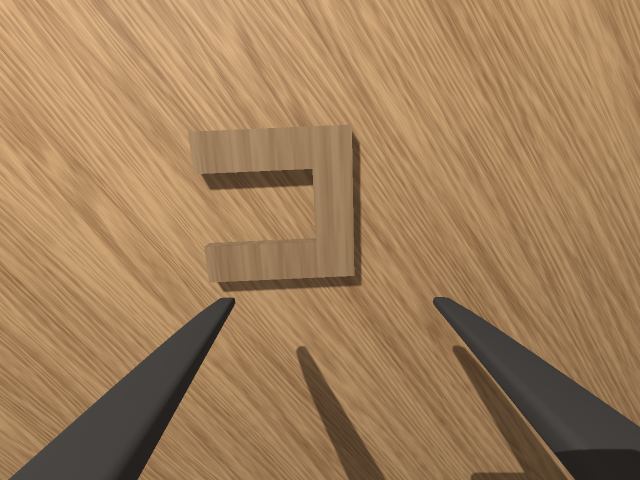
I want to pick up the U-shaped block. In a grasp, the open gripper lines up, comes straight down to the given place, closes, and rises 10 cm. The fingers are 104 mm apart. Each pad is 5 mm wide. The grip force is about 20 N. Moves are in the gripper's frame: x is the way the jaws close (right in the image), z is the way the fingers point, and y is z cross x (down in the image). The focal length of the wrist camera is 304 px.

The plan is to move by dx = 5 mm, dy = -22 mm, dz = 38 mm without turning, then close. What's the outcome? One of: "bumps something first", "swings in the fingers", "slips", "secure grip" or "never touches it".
never touches it

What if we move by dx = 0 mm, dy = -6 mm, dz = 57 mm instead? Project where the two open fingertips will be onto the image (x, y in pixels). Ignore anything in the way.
(255, 258) and (403, 258)

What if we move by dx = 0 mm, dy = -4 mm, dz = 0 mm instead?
(234, 294) and (433, 294)

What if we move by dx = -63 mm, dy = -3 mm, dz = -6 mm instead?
(103, 301) and (312, 300)

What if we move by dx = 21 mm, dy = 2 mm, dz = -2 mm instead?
(274, 306) and (473, 306)

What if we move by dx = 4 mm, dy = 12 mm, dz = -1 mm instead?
(244, 323) and (439, 322)

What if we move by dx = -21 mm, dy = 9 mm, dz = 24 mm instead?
(211, 297) and (383, 296)
